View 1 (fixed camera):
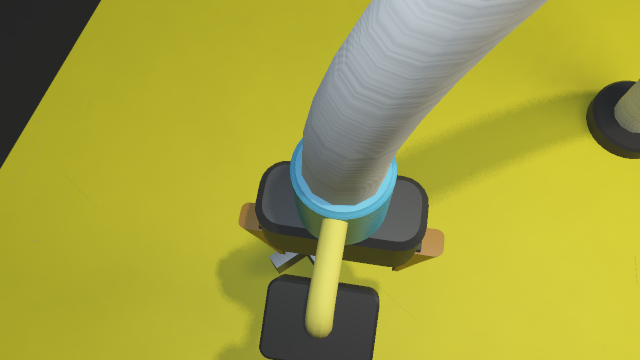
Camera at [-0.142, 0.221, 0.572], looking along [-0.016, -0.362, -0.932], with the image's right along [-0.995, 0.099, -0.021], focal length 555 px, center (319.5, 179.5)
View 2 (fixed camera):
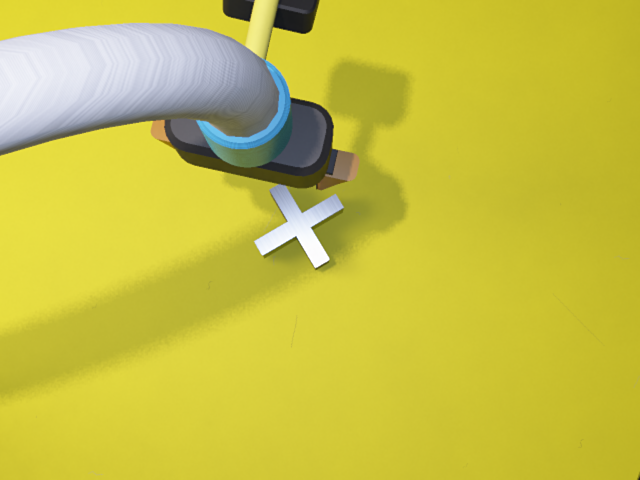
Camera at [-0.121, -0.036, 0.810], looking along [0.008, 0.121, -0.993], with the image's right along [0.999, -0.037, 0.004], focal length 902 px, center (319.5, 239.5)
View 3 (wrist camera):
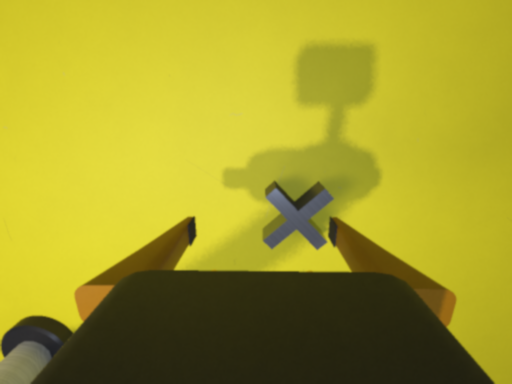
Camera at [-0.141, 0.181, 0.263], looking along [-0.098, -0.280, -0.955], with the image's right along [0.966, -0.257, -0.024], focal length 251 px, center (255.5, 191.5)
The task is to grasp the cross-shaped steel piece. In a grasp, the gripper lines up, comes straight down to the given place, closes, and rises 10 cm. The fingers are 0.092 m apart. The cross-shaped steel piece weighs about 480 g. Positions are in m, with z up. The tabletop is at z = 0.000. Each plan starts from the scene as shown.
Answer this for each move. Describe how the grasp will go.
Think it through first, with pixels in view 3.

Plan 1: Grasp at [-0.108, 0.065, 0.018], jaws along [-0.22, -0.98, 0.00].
Open fingertips: [321, 174] and [319, 256]
Their height above the table: 0.018 m
Way in: clear.
The fingers overlap it by 0.012 m from their tips.
Width at the pads: 0.066 m
Once gripped, the pads press on it head-on.
Weight: about 480 g
Center of mass: [295, 214], 0.025 m horizontally from the middle of where it's gripped
The pads can hold that.
Answer: It's held firmly, and lifts cleanly.

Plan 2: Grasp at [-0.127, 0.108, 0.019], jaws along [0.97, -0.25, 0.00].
Open fingertips: [248, 183] and [340, 183]
Their height above the table: 0.019 m
Way in: clear.
The fingers overlap it by 0.011 m from their tips.
They meet a corner or a slope.
That's too steep for friction to hold.
Answer: It slips out as the fingers close.

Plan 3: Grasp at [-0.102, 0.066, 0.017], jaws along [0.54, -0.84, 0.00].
Open fingertips: [294, 186] and [354, 241]
Their height above the table: 0.017 m
Way in: clear.
The fingers overlap it by 0.013 m from their tips.
Width at the pads: 0.019 m
Once gripped, the pads press on it head-on.
Weight: about 480 g
Center of mass: [295, 214], 0.022 m horizontally from the middle of where it's gripped
The pads can hold that.
Answer: It's held firmly, and lifts cleanly.
